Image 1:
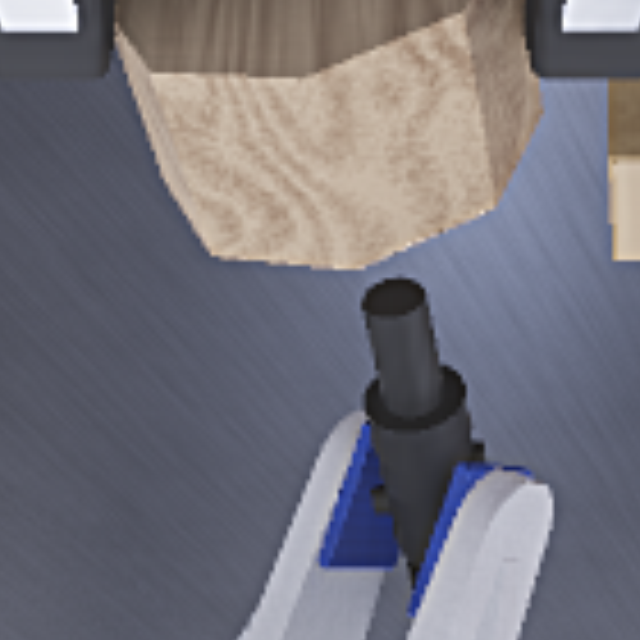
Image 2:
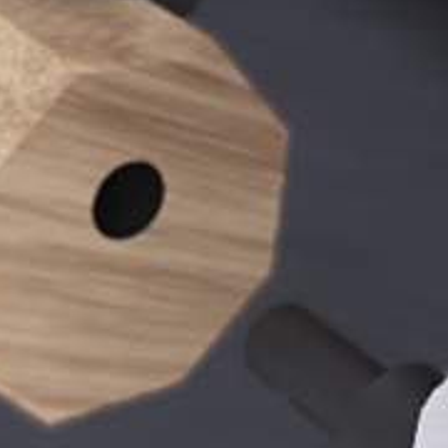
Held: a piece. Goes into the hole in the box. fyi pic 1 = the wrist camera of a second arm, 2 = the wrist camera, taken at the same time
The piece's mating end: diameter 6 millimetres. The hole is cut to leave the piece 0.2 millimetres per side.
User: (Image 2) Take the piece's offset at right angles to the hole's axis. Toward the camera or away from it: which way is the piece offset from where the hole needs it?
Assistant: Away
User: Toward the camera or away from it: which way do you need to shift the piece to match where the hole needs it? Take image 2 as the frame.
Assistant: Toward
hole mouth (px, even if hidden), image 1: (390, 164)
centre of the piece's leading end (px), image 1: (393, 297)
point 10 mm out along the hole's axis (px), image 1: (411, 256)
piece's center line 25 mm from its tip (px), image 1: (433, 487)
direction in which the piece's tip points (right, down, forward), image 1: [-0.19, -0.72, -0.67]
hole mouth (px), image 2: (129, 200)
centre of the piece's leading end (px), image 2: (275, 337)
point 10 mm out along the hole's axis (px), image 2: (214, 261)
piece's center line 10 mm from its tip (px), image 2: (367, 410)
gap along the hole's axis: 16 mm
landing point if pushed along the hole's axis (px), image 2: (137, 237)
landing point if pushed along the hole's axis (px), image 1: (358, 154)
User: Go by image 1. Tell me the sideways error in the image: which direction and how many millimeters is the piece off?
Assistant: Left, 2 mm
